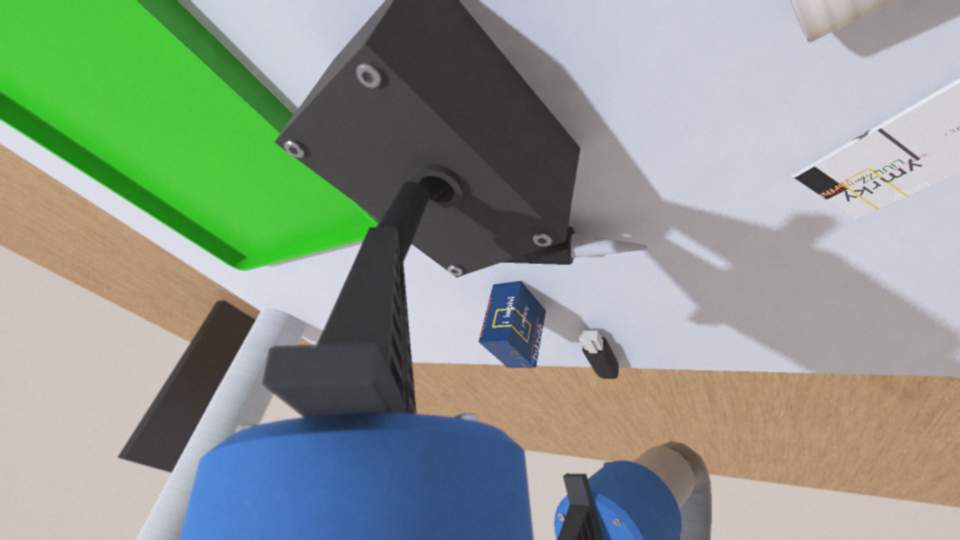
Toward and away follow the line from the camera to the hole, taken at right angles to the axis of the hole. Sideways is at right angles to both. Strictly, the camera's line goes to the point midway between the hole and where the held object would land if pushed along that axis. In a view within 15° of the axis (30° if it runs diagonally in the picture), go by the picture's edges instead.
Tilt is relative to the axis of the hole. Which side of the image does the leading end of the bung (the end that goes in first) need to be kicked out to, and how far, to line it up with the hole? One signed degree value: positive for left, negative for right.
3°
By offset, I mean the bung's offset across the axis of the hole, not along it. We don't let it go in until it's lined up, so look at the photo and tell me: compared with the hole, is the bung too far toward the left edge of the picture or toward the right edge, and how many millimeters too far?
Toward the left edge, 5.5 mm
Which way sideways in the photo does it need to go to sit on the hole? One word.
right
